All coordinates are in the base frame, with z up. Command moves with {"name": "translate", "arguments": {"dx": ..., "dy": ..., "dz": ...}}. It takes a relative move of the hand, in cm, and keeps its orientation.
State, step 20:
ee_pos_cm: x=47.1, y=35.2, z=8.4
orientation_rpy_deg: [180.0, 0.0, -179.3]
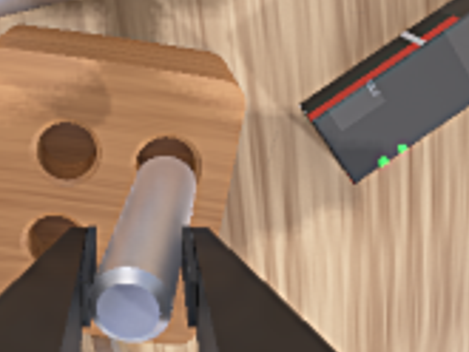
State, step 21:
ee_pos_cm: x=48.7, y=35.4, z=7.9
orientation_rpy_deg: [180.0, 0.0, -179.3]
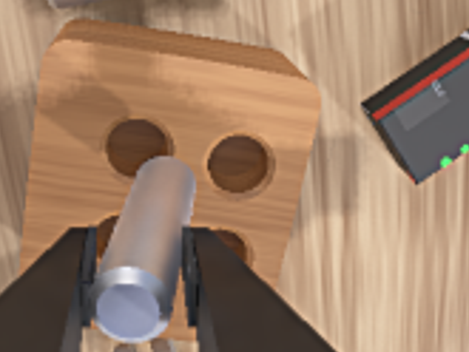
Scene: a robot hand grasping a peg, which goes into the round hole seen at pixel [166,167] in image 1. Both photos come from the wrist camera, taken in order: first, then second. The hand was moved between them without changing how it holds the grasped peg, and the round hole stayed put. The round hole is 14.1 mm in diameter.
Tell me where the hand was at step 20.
x=47.1, y=35.2, z=8.4
